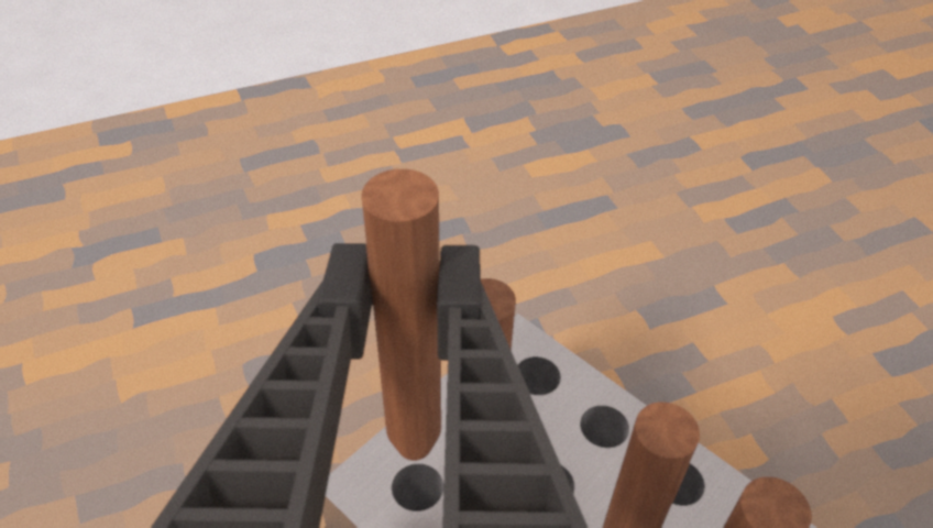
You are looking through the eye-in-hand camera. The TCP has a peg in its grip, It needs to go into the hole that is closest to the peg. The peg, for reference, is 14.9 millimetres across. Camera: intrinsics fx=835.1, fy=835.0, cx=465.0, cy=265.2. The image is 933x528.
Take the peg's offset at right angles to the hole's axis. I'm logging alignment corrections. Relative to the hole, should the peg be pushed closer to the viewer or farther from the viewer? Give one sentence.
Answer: It should be pushed farther from the viewer.
